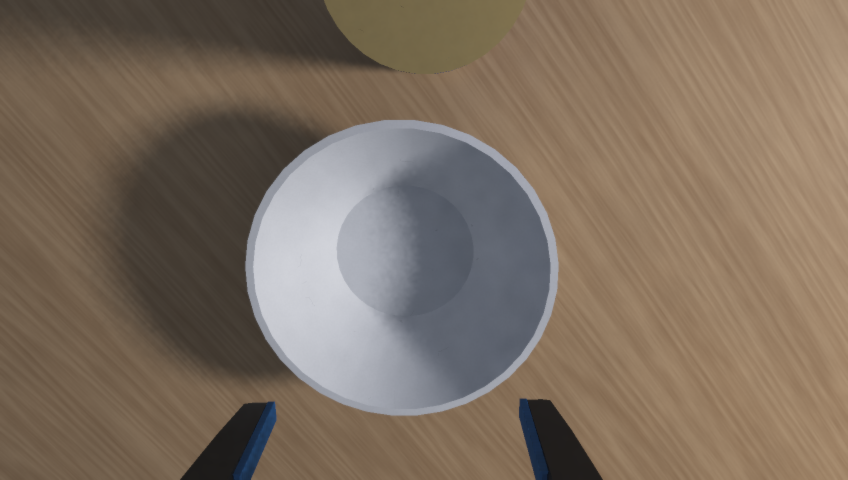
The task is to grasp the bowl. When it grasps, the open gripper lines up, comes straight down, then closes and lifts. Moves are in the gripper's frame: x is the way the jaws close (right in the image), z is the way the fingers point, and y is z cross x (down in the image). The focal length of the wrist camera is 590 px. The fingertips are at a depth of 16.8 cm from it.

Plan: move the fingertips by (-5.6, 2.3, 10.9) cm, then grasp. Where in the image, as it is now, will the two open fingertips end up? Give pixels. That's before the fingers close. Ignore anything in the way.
(219, 327) and (365, 325)

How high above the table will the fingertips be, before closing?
3.3 cm

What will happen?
It swings in the fingers, since they grip too far from its center of mass.
